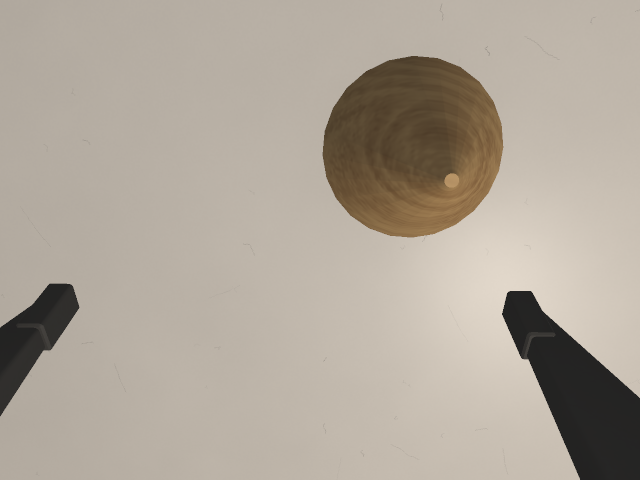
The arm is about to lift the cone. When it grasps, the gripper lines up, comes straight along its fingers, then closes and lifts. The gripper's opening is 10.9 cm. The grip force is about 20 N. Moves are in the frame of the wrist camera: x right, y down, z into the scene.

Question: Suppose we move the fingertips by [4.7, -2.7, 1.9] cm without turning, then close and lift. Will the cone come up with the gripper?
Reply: No

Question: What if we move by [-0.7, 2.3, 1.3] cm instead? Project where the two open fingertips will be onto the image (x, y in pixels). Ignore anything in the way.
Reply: [73, 371] and [461, 379]

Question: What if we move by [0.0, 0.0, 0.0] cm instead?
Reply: [77, 296] and [506, 302]
